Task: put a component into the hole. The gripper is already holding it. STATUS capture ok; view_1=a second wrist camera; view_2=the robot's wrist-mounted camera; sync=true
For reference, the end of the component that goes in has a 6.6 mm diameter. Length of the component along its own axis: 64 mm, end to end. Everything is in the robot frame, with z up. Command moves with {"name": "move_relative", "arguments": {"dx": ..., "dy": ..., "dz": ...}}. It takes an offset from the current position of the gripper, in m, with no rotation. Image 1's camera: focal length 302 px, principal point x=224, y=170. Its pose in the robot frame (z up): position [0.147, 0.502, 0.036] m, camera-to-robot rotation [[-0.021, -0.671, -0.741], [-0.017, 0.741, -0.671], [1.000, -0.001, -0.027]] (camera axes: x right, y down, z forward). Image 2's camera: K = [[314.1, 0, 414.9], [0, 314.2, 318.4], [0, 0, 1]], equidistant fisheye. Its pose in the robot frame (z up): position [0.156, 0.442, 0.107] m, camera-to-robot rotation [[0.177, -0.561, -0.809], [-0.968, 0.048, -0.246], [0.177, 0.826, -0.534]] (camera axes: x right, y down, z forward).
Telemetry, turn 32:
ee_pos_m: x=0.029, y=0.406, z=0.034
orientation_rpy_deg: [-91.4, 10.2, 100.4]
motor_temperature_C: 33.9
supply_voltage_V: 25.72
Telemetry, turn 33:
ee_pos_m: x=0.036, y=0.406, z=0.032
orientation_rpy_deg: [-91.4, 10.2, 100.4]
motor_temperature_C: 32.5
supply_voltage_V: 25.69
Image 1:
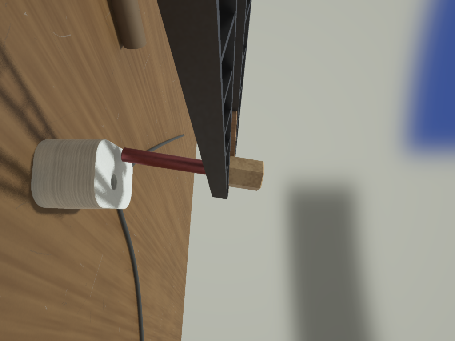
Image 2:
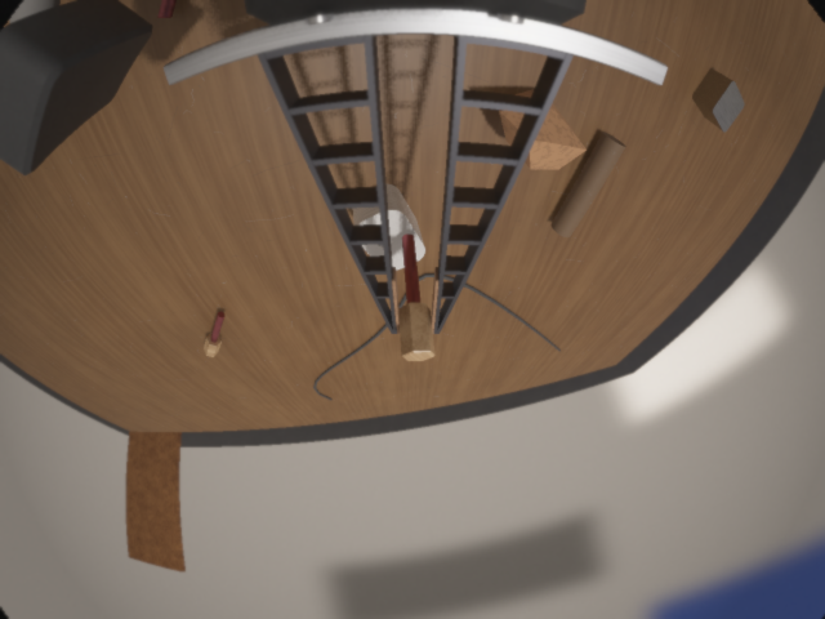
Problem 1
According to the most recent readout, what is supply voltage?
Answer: 25.69 V
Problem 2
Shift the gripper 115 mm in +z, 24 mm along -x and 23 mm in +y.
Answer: {"name": "move_relative", "arguments": {"dx": -0.024, "dy": 0.023, "dz": 0.115}}
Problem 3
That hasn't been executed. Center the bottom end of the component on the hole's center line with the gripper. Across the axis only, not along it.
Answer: {"name": "move_relative", "arguments": {"dx": -0.006, "dy": 0.011, "dz": 0.000}}
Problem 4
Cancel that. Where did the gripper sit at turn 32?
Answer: x=0.029, y=0.406, z=0.034
